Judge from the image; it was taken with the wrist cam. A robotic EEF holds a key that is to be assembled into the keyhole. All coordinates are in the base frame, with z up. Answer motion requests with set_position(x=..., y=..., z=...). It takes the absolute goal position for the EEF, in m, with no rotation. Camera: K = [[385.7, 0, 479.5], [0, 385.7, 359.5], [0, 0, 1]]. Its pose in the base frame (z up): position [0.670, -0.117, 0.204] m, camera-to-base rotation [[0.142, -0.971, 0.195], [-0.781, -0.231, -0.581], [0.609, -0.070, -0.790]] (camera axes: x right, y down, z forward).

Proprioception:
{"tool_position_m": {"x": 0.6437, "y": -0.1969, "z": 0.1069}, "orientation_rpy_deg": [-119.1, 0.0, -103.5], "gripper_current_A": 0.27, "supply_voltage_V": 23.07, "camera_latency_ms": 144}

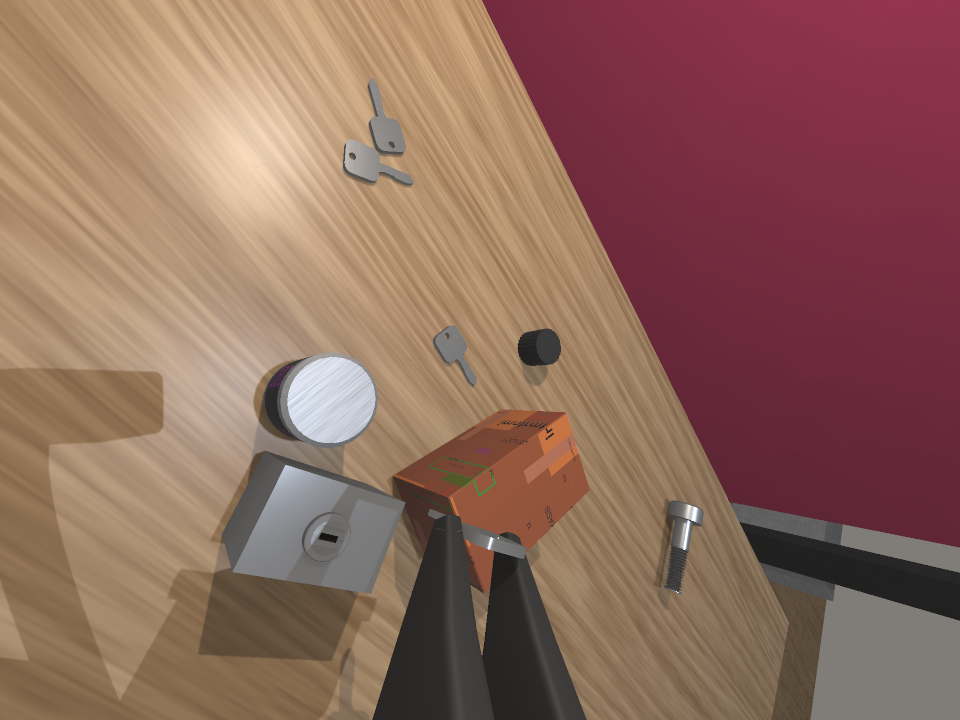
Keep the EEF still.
set_position(x=0.6437, y=-0.1969, z=0.1069)
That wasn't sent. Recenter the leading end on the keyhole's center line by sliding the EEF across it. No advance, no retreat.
set_position(x=0.6270, y=-0.1732, z=0.1069)
